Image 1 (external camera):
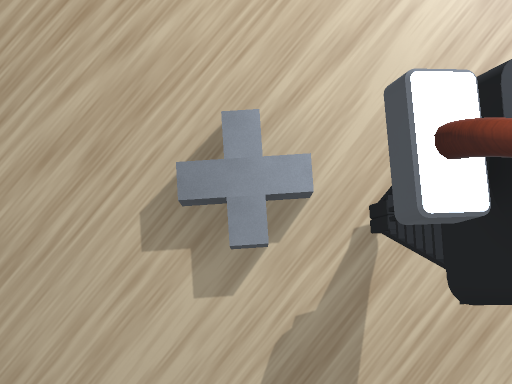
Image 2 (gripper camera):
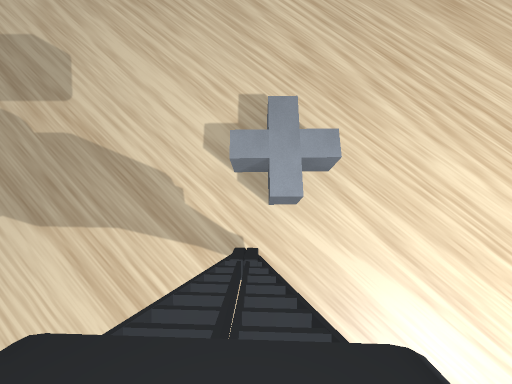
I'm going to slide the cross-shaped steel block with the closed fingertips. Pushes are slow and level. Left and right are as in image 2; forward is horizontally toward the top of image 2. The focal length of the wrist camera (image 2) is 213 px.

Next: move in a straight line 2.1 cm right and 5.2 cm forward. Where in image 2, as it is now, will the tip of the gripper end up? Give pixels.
(275, 184)

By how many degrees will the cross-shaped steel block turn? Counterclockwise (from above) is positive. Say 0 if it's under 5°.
0
